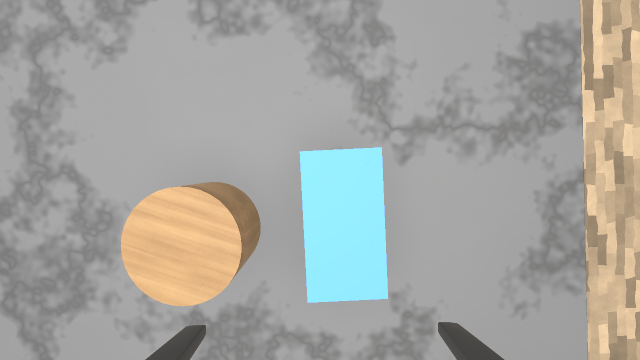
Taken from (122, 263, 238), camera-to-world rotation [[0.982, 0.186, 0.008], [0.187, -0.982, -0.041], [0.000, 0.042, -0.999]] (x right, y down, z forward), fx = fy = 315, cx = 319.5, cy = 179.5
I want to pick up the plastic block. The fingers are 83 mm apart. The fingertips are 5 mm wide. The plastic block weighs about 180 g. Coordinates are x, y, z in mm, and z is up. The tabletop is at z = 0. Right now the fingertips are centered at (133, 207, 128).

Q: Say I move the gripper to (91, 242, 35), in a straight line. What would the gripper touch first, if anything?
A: The wooden cylinder

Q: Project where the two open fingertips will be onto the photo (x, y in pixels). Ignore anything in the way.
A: (202, 191) and (331, 189)

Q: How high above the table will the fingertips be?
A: 35 mm
